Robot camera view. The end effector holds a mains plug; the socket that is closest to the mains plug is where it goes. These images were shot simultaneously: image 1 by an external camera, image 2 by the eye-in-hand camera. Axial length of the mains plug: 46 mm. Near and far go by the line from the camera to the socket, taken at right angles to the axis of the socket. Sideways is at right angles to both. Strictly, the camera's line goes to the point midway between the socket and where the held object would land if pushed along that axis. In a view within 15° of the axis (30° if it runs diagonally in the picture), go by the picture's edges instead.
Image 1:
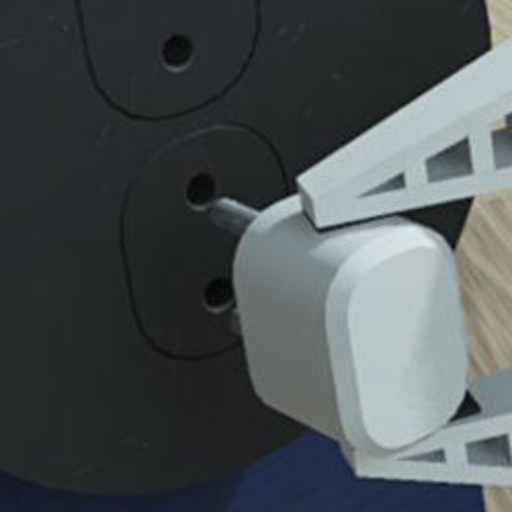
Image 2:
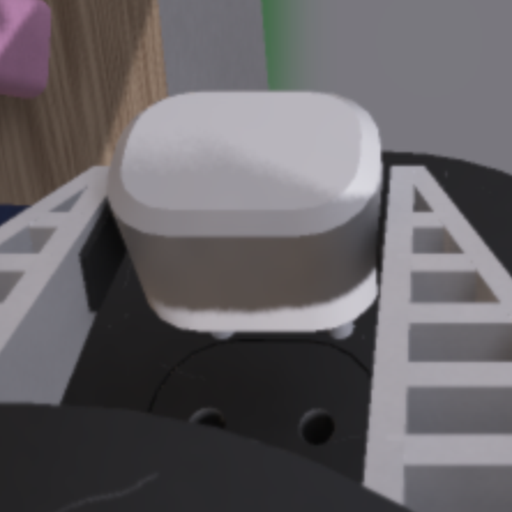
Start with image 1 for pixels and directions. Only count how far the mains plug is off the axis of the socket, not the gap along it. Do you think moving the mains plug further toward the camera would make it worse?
Yes
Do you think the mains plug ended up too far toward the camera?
Yes
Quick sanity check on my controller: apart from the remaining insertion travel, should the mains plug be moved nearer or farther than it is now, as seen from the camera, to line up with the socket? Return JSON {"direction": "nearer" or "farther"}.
{"direction": "farther"}
